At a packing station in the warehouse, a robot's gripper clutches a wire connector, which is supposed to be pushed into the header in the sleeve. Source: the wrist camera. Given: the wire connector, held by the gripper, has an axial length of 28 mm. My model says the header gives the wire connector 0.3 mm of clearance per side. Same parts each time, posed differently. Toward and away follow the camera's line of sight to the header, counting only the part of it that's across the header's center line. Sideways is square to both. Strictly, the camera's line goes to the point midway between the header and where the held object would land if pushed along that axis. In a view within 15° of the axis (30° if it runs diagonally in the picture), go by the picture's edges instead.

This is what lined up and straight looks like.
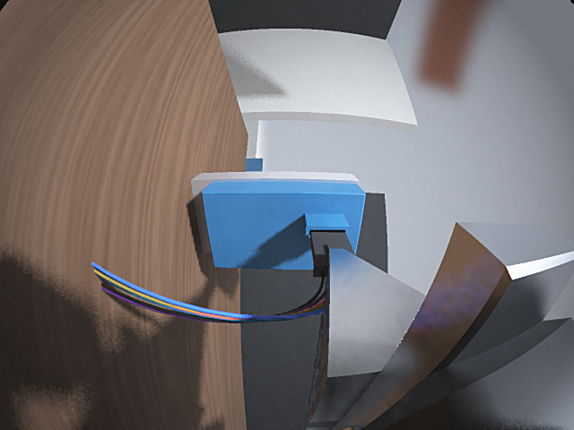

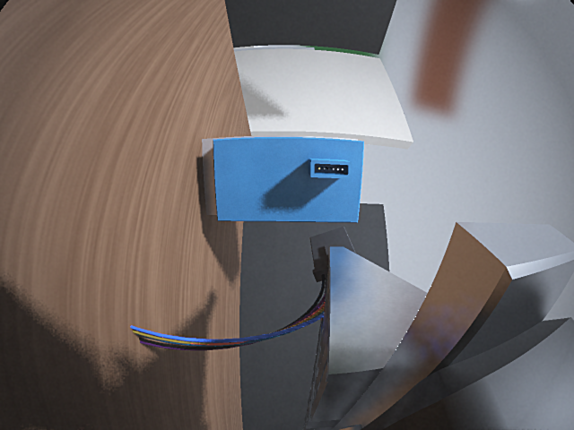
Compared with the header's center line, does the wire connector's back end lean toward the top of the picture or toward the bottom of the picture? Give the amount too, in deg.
Down, 7°

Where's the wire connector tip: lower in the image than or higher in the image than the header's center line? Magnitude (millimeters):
Lower, 31.3 mm

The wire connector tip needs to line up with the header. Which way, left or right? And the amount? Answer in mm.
Right, 3.2 mm
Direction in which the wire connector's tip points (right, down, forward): [0.00, -0.45, 0.89]

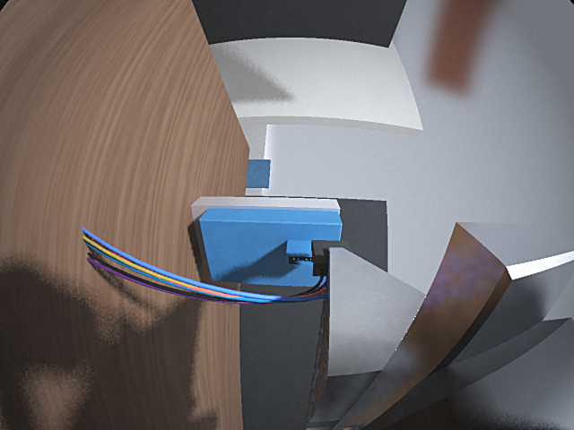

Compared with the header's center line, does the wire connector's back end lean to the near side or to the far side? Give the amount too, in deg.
Near side, 11°

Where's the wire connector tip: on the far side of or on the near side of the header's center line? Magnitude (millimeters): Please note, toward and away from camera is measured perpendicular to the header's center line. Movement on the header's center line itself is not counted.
Near side, 15.9 mm

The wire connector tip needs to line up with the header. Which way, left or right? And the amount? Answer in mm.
Left, 14.1 mm
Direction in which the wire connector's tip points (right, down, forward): [0.04, -0.28, 0.96]

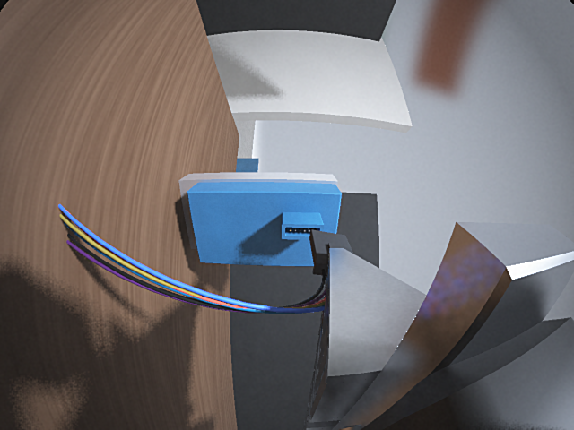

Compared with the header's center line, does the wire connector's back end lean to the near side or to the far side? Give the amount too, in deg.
0°

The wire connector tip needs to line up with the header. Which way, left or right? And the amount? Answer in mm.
Left, 12.1 mm
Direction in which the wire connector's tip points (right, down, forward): [-0.01, -0.45, 0.89]

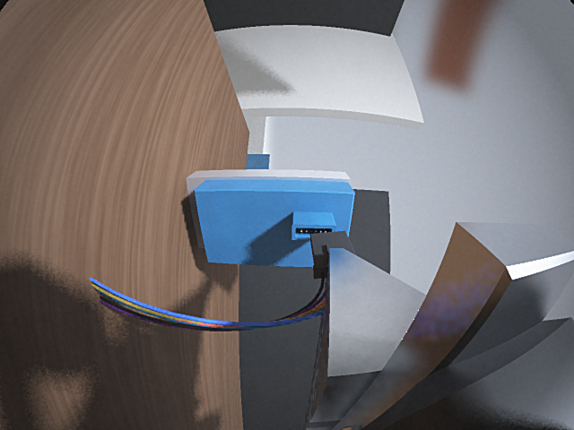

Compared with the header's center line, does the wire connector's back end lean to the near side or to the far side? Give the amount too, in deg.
Near side, 1°

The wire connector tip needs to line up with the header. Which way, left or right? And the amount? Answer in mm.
Left, 6.8 mm
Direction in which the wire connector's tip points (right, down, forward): [0.00, -0.45, 0.89]

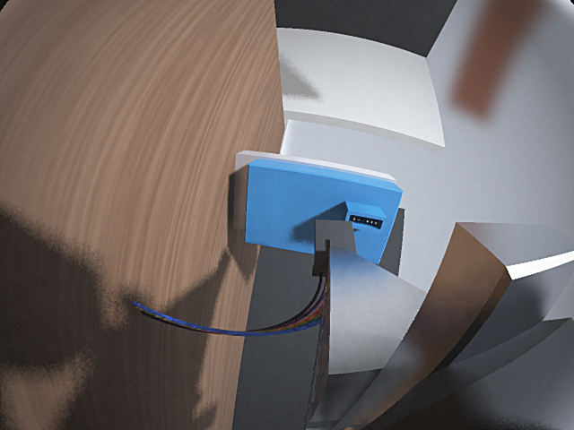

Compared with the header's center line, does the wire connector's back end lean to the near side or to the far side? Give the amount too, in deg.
Far side, 19°

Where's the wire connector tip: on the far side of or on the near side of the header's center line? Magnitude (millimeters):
Near side, 9.1 mm

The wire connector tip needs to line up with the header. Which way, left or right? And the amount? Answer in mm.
Right, 16.3 mm
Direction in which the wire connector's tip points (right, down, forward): [0.07, -0.71, 0.70]

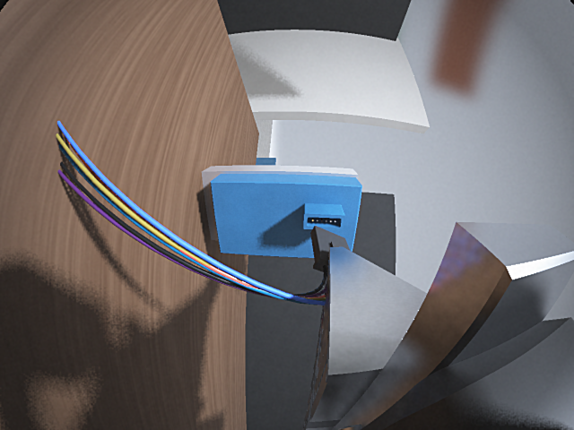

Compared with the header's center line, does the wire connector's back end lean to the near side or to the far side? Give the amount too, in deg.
Far side, 1°

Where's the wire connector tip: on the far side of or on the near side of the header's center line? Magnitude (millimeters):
Far side, 1.7 mm

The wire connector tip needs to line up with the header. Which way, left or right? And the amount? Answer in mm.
Left, 0.8 mm
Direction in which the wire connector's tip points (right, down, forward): [0.01, -0.46, 0.89]

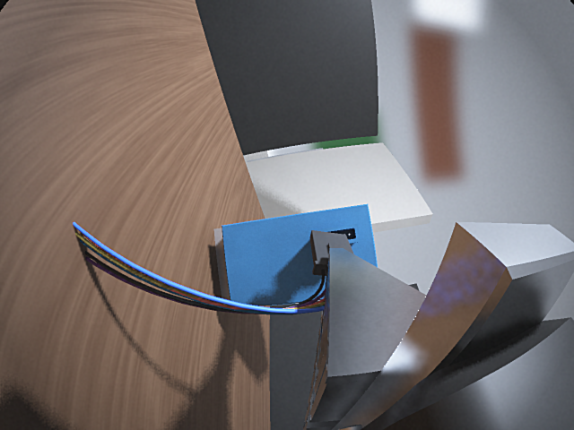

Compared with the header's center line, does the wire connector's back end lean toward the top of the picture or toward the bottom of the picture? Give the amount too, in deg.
Down, 34°

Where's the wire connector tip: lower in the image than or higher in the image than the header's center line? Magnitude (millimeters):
Lower, 0.5 mm

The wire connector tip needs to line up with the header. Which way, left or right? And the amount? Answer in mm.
Right, 5.3 mm
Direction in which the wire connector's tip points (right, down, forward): [0.00, -0.45, 0.89]
